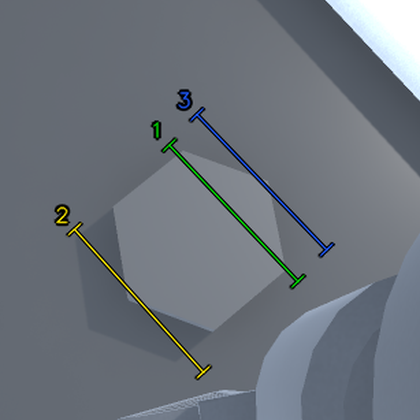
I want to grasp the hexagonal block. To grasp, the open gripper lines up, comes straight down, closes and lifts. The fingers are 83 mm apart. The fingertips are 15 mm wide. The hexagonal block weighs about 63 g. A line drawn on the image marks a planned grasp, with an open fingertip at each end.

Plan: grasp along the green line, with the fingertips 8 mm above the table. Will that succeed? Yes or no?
Yes
